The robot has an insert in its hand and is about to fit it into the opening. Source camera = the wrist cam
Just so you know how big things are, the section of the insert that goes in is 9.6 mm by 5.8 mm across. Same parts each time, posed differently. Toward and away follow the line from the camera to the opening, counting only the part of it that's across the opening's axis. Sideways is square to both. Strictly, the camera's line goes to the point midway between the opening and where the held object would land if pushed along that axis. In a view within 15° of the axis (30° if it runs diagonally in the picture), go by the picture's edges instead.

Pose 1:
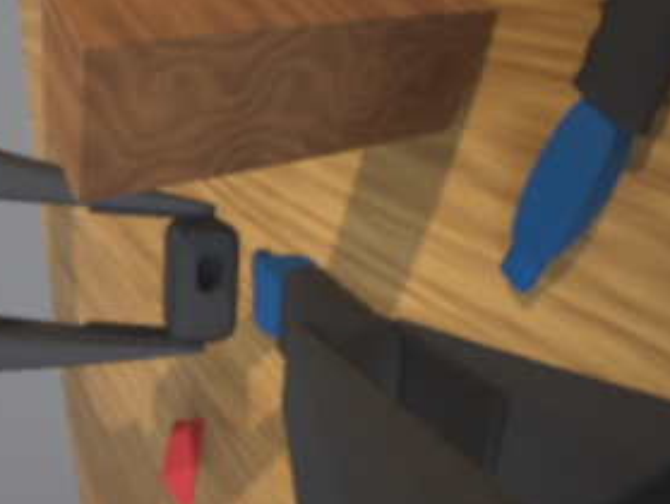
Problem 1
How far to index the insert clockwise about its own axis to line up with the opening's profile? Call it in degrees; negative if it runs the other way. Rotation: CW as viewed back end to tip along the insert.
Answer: 0
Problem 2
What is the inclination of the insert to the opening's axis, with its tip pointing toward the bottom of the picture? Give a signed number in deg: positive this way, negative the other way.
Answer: 0
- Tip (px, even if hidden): (262, 266)
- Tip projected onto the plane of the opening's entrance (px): (252, 257)

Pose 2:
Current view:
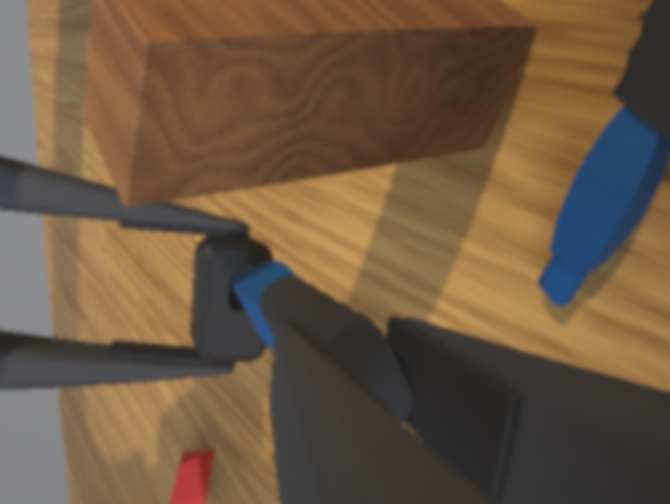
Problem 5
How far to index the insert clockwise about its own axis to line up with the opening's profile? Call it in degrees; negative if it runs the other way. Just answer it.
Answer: 31
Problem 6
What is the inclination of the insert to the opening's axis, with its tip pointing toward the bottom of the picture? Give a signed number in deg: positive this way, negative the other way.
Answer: 0
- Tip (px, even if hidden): (248, 282)
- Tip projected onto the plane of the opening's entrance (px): (242, 277)

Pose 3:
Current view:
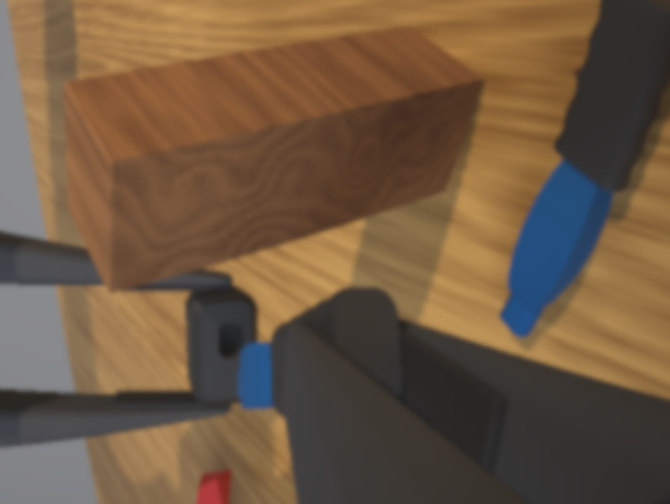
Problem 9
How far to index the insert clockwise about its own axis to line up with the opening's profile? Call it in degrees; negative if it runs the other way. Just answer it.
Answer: -4
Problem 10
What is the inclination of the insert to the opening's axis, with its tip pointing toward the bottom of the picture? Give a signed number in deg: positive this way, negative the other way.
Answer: 19
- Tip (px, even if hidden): (248, 382)
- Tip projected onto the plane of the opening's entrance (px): (230, 357)

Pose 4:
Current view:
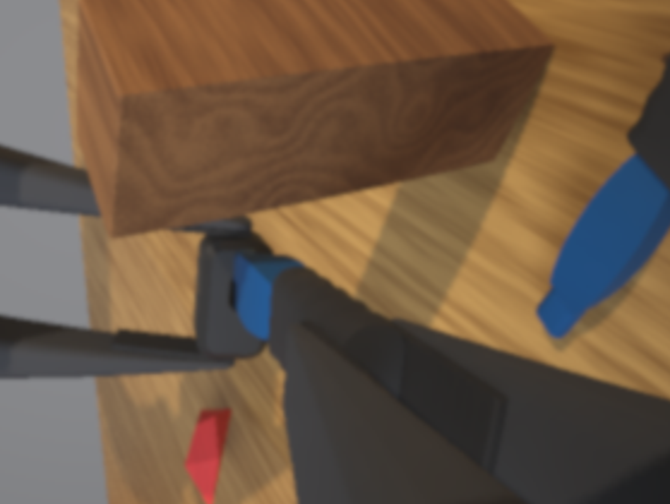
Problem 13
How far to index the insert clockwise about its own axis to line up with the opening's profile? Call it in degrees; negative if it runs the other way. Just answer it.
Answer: 1
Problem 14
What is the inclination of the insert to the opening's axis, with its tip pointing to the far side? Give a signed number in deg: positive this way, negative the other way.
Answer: 1
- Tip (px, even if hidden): (244, 266)
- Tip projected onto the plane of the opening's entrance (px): (240, 260)

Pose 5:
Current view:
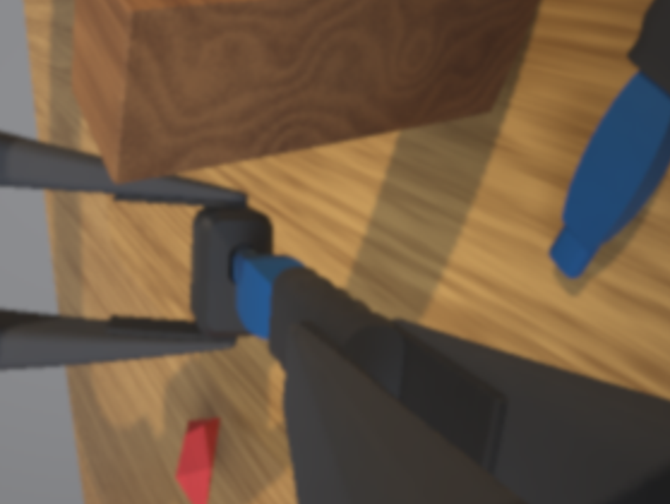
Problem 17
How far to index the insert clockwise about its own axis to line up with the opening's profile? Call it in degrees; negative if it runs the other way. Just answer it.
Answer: 0
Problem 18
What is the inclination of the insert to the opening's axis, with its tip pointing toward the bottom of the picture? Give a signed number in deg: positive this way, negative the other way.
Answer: 0
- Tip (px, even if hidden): (244, 266)
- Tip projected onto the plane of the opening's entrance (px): (242, 264)

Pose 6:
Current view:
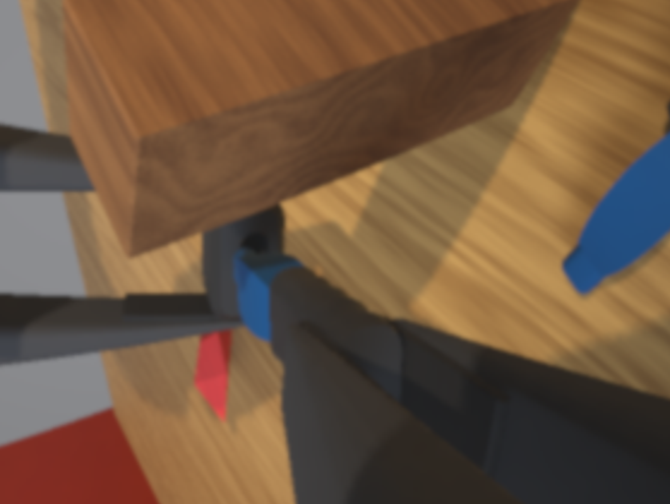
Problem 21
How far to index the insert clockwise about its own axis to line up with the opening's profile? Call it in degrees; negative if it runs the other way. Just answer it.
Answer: 0
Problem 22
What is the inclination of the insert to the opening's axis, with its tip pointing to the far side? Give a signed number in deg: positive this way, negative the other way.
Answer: 12
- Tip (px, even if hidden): (244, 266)
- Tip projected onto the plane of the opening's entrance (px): (242, 263)

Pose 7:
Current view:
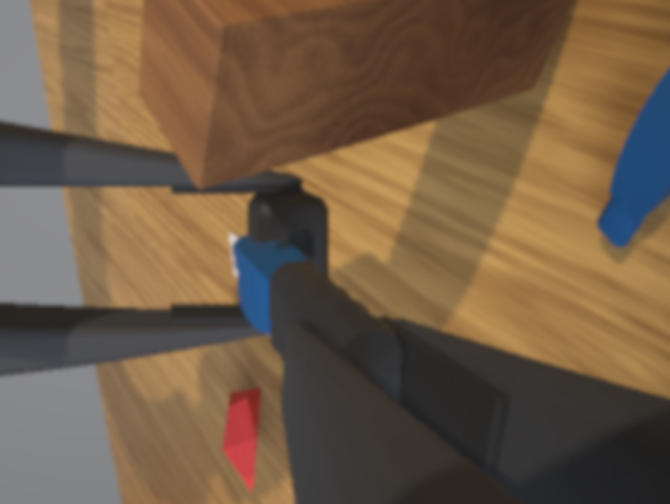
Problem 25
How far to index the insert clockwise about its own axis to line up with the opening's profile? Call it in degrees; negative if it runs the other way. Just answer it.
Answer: 2
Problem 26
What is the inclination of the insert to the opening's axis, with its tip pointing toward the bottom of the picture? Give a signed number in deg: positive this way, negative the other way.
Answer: 0
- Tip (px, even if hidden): (244, 253)
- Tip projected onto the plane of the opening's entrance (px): (240, 249)

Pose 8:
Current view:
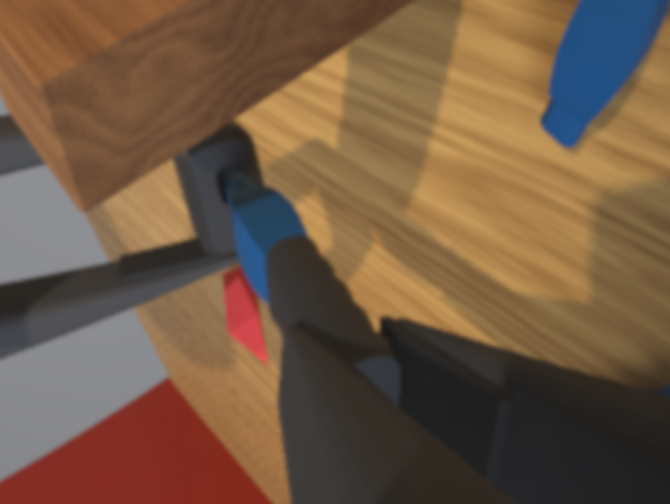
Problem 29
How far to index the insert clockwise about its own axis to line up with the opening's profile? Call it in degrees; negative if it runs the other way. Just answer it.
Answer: -6
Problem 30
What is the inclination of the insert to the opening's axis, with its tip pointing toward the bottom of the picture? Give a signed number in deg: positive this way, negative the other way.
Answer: -1
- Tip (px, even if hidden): (238, 191)
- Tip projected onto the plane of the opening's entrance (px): (234, 186)
